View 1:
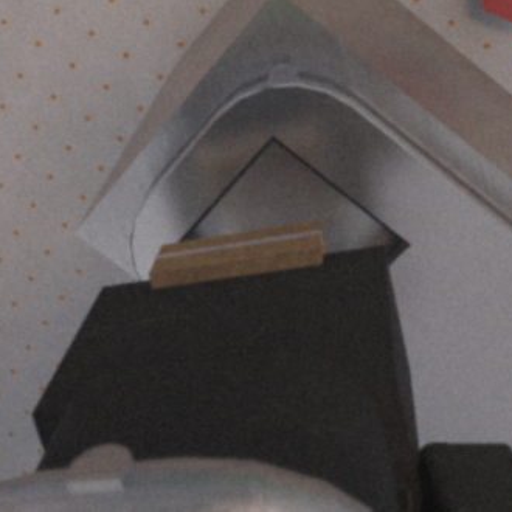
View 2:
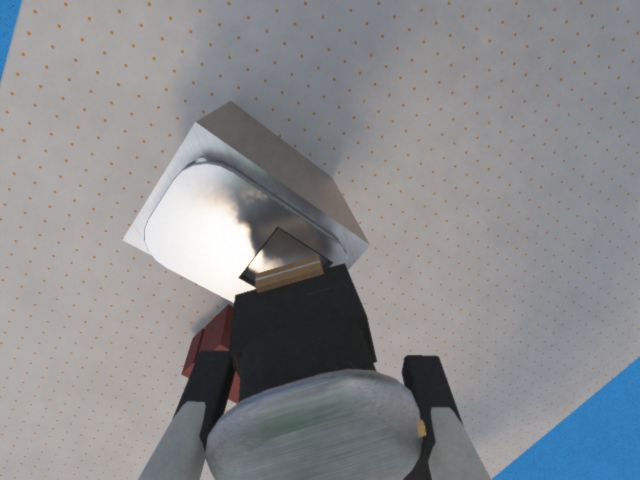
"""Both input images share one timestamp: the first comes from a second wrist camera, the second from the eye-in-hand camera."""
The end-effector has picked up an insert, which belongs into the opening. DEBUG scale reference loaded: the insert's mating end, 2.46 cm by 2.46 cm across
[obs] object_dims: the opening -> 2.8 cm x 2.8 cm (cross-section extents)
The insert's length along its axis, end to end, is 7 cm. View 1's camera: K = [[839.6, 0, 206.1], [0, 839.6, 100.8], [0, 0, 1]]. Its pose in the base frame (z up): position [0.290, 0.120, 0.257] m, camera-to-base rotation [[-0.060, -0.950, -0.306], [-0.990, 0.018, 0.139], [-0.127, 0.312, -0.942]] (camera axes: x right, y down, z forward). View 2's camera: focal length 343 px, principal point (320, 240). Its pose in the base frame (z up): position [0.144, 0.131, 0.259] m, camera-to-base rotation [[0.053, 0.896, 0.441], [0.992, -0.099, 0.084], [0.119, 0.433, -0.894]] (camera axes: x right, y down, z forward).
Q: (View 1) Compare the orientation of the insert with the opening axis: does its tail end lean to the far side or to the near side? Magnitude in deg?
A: 1° to the near side

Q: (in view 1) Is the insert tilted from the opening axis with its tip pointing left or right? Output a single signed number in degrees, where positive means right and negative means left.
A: 2

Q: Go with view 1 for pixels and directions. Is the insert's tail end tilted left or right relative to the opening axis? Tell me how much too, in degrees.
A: 2° left

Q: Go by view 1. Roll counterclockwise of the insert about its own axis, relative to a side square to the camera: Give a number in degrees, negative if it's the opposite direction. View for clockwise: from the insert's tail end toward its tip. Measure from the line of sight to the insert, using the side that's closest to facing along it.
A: 23

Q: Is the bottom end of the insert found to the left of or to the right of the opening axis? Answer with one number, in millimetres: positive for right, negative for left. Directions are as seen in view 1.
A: -3

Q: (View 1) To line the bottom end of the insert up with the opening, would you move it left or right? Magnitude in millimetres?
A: 3 mm right

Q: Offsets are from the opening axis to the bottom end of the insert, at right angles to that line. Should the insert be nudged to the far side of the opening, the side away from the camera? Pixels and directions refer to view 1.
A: No

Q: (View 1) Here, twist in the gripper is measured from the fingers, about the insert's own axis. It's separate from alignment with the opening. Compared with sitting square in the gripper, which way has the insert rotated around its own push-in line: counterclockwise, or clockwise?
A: It has rotated counterclockwise, by 15 degrees.
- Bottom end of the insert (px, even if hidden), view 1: (258, 301)
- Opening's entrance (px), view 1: (284, 250)
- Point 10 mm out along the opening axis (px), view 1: (282, 281)
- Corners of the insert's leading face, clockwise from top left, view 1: (168, 244), (317, 220), (349, 357), (204, 374)
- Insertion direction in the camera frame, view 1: [0.13, -0.31, 0.94]
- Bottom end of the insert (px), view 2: (295, 288)
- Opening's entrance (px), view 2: (285, 270)
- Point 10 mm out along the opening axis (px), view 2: (286, 282)
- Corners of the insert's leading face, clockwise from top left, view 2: (257, 272), (316, 255), (330, 302), (275, 318)
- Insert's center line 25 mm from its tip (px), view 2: (302, 331)
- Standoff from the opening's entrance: 15 mm
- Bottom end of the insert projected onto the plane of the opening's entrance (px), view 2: (293, 268)
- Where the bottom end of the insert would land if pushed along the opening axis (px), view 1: (265, 252)

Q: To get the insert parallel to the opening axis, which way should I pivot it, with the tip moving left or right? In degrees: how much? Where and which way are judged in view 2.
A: 2° right

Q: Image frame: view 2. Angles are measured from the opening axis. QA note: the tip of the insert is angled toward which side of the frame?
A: Left
